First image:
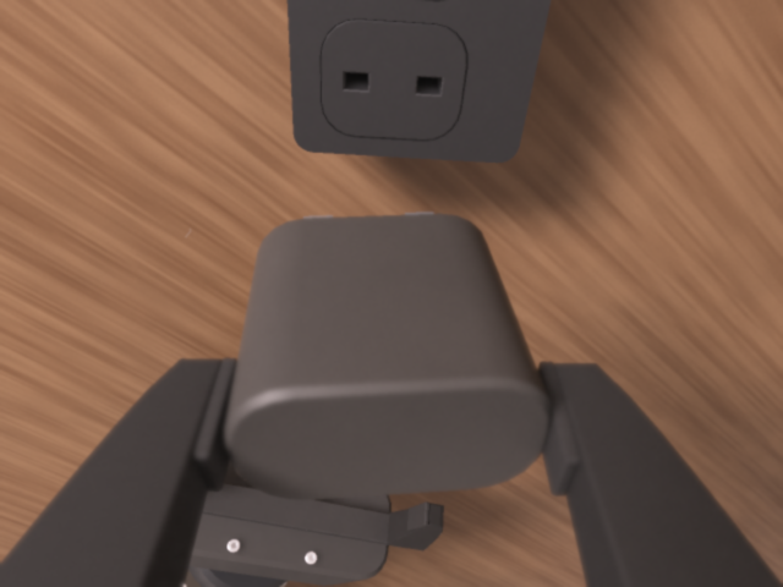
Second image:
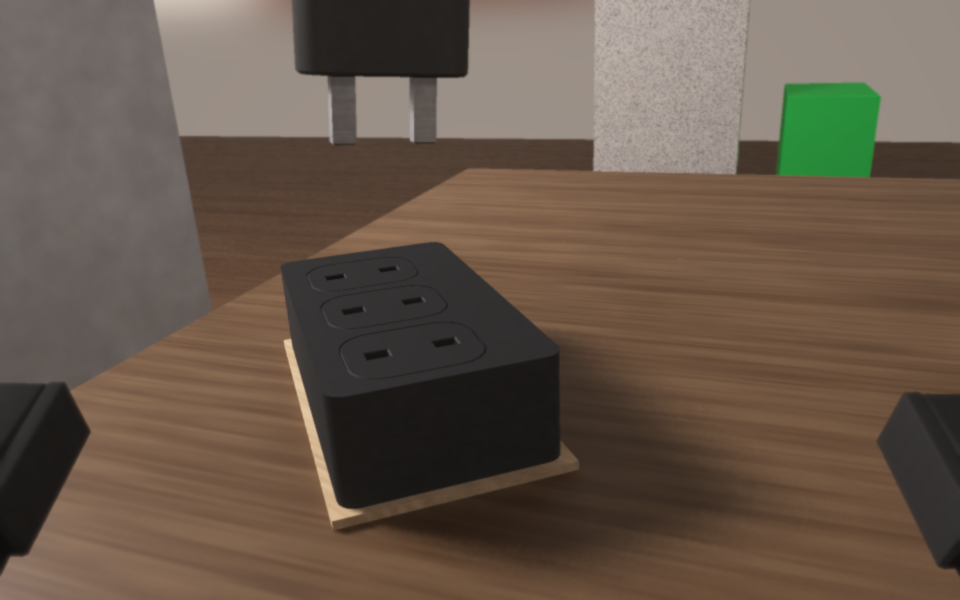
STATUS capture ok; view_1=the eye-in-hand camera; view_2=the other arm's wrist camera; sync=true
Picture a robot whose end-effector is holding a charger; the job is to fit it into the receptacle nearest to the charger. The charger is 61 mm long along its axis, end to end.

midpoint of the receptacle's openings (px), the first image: (392, 84)
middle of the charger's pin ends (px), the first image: (368, 220)
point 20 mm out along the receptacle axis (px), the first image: (393, 108)
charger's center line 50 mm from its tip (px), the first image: (386, 390)
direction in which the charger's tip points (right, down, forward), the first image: [-0.07, -0.62, 0.78]
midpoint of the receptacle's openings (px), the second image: (412, 348)
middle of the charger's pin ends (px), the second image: (383, 143)
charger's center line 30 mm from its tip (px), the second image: (382, 24)
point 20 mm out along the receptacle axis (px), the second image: (406, 288)
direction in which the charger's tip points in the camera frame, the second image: [-0.03, 0.94, 0.33]
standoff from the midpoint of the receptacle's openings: 65 mm
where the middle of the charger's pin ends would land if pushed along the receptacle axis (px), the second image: (403, 362)
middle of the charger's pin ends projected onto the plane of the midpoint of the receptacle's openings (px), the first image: (375, 112)

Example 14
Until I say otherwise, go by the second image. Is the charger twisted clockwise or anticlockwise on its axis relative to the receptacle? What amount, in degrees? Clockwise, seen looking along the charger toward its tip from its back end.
anticlockwise, 3.0 degrees

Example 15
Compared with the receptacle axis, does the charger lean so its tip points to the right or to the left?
left

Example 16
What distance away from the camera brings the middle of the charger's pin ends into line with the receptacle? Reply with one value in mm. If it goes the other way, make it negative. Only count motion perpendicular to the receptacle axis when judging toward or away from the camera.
10

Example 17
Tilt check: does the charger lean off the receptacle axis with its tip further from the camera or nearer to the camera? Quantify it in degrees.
nearer, 1.4 degrees

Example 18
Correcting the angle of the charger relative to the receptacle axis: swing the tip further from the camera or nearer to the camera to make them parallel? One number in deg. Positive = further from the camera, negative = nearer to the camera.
1.4

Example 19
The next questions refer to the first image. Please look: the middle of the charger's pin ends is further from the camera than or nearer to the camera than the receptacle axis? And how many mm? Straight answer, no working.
further, 9 mm

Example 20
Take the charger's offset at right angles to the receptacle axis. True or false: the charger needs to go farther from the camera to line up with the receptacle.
False
